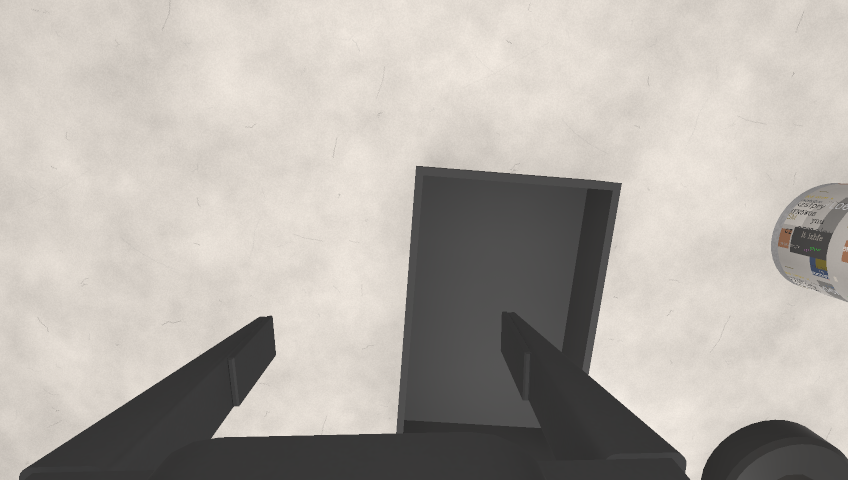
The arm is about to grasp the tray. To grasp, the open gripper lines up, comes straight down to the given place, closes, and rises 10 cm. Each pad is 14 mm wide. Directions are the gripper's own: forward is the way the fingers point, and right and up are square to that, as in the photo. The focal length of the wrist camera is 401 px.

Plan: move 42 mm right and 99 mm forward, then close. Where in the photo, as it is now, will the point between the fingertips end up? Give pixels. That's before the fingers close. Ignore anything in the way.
(474, 259)

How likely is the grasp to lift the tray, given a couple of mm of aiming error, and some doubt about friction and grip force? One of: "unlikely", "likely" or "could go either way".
could go either way

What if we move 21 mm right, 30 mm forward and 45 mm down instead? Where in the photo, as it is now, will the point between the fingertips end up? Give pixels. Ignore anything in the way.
(445, 401)

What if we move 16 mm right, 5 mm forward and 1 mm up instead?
(435, 322)

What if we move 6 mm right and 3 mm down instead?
(406, 341)

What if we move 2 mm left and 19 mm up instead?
(379, 278)
